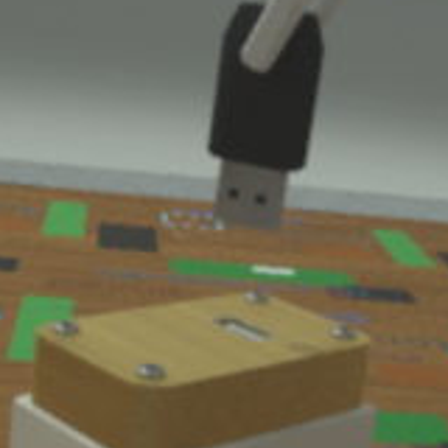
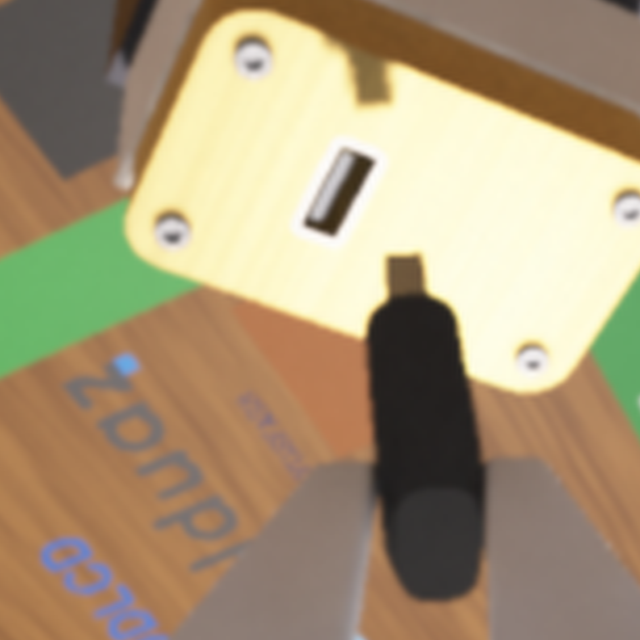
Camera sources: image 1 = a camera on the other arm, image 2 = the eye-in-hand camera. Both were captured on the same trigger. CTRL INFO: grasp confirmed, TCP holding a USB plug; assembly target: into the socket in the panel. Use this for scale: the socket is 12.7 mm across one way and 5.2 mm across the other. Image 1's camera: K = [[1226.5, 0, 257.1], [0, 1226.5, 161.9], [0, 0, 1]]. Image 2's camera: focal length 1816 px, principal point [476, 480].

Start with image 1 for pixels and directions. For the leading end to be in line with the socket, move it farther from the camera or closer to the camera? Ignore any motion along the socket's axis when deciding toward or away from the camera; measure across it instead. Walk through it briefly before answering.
Image 1: leading end at [246, 224], socket at [242, 328]
Image 2: leading end at [405, 298], socket at [338, 192]
Let g be the gap along the axis, d the offset away from image 1's camera, and s the offset to the right in image 1
s ≈ -1.4 mm
In image 1 it looks 19.0 mm out along the axis: 0.95 g + 0.3 d = 19.0
In image 2 it looks 6.6 mm across the axis (right is positive): -0.95 d - 0.32 s = 6.6
Solving: g = 22.0 mm, d = -6.5 mm
Answer: Farther
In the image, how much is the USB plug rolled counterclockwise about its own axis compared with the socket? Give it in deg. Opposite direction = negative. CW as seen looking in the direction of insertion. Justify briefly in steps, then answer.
Across its leading end, its midline runs from [216, 217] to [277, 231]
Matched to the socket, that would run from [225, 215] to [268, 233]
So it's rolled about 28° counterclockwise
Answer: 28
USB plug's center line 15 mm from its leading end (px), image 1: [258, 145]
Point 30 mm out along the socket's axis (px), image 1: [259, 176]
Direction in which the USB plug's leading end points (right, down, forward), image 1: [-0.15, 0.97, 0.20]
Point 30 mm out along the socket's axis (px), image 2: [346, 352]
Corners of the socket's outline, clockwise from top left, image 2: [340, 141], [381, 157], [336, 241], [296, 227]
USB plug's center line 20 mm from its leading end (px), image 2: [420, 411]
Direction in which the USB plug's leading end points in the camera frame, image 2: [-0.11, -0.64, 0.76]
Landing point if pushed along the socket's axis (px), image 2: [395, 185]
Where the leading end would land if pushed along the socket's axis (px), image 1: [233, 337]
